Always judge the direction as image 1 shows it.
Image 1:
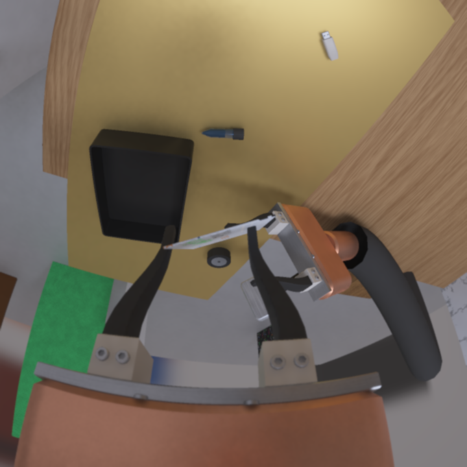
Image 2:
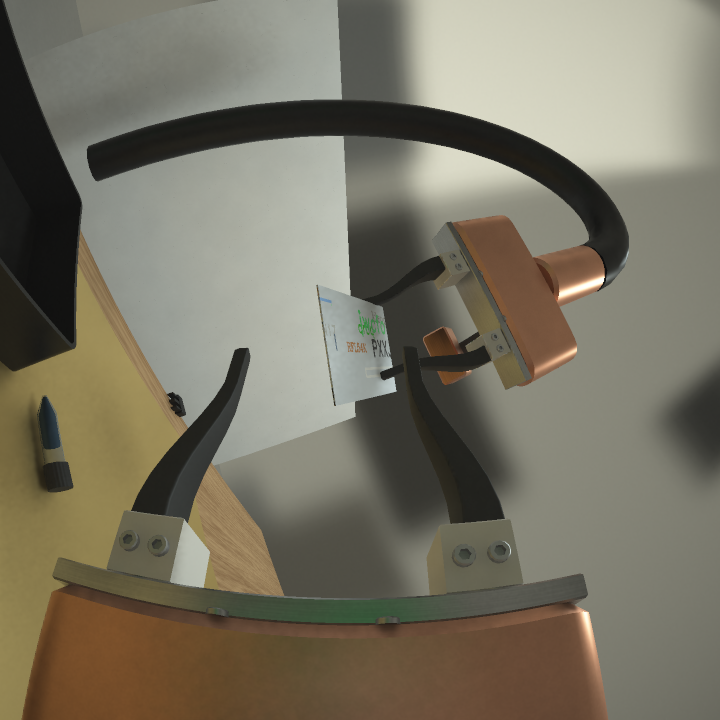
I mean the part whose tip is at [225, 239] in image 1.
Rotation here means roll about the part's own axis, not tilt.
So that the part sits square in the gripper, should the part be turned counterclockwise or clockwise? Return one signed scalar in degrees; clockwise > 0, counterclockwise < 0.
16
